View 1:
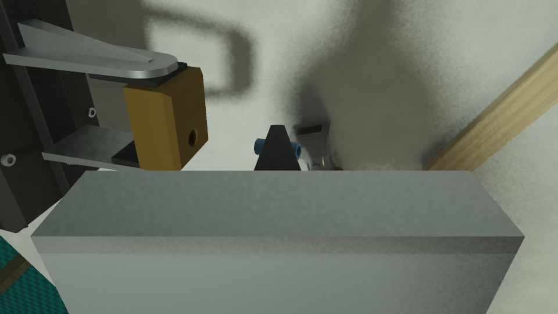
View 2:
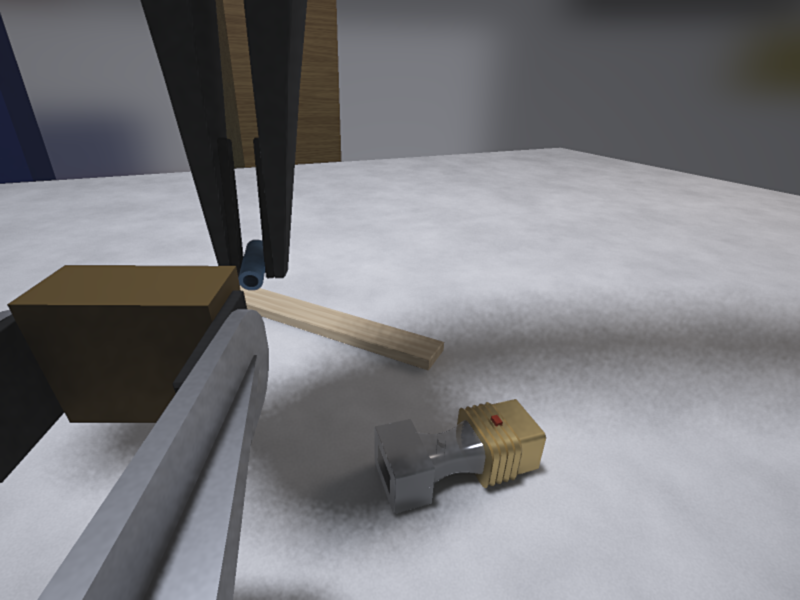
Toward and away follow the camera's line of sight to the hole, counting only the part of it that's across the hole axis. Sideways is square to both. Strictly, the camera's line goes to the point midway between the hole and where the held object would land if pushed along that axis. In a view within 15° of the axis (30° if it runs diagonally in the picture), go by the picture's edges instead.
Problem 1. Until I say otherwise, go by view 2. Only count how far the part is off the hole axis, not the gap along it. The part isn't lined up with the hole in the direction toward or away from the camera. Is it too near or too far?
Too far
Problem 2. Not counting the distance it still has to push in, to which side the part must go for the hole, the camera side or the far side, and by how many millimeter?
To the camera side, 2.8 mm.
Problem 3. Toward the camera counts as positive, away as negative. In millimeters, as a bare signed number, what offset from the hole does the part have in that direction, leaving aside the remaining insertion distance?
-2.8
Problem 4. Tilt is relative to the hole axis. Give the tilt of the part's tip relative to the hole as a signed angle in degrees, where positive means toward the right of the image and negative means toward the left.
+11°
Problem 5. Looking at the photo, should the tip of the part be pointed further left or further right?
It should be pointed further left.
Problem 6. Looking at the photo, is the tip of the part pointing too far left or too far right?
It's pointing too far right.
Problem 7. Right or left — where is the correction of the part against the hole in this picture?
Left
